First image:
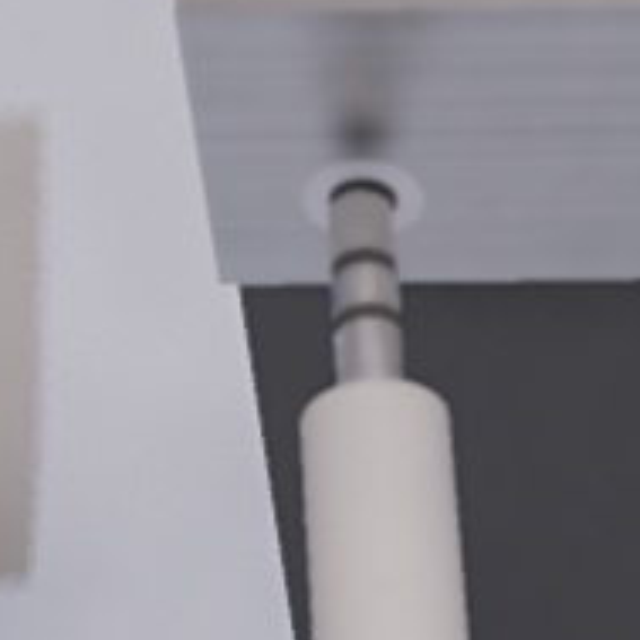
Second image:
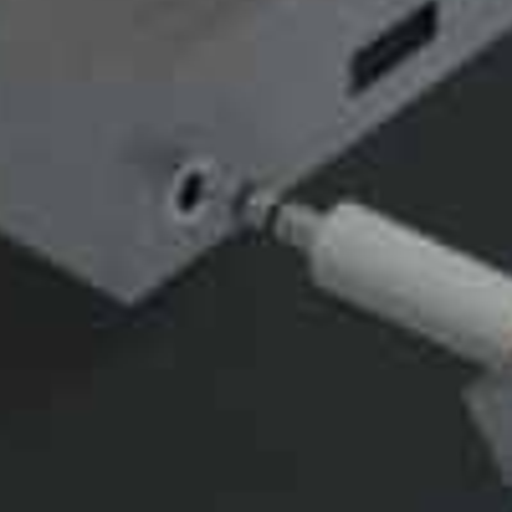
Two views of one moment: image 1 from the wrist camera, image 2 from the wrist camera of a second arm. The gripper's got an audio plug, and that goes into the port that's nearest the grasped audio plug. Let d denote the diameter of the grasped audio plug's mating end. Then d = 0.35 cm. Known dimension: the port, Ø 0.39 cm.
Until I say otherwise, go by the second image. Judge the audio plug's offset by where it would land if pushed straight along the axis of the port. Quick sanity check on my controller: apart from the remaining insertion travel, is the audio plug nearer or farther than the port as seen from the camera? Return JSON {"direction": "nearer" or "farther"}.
{"direction": "nearer"}
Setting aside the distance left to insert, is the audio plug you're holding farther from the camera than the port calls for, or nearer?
Nearer
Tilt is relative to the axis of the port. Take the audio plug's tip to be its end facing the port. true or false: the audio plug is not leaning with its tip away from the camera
true
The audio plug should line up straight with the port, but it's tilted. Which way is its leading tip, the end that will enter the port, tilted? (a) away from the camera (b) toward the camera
b
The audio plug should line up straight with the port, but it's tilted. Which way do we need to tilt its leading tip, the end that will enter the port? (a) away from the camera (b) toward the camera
a
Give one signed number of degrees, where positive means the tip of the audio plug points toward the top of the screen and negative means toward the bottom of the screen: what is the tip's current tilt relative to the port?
-3
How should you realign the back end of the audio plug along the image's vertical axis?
Tilt it down
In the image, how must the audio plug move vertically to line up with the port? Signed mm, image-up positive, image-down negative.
-1.4 mm
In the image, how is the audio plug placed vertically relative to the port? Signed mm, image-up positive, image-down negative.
+1.4 mm
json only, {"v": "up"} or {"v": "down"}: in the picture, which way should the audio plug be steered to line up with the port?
{"v": "down"}
